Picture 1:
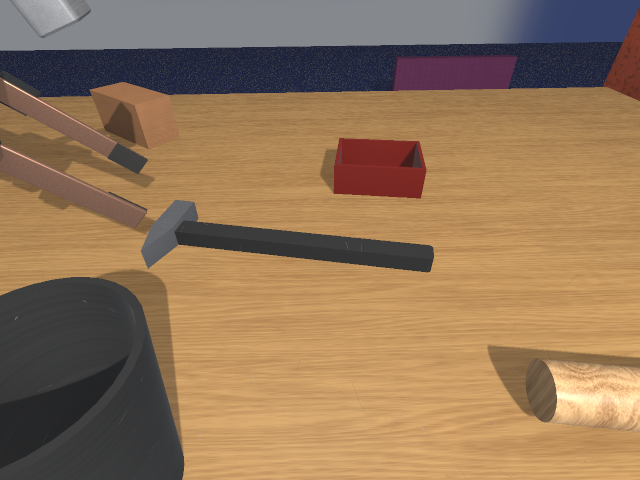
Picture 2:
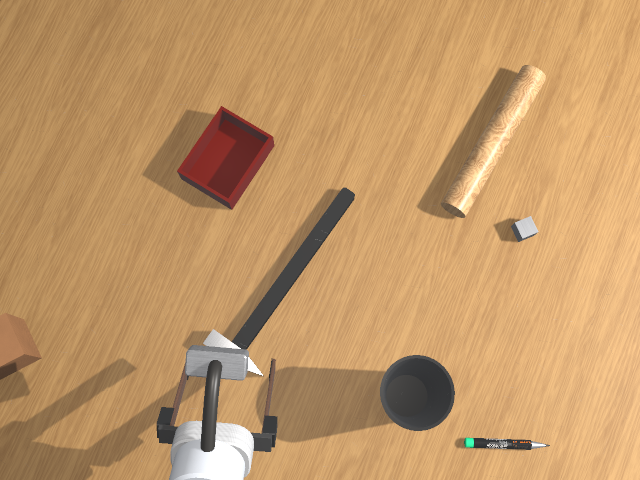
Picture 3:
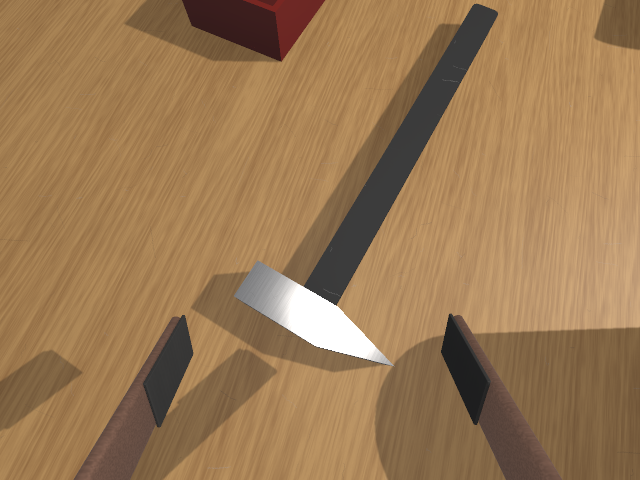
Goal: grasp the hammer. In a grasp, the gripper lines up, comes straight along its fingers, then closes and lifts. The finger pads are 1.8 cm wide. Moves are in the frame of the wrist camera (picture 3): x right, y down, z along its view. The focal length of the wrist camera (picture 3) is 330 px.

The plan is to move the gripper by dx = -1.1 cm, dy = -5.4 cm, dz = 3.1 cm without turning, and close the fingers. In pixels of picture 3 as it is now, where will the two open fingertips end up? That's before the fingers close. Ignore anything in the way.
(192, 196) and (394, 195)

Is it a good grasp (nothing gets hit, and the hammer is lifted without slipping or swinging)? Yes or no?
No
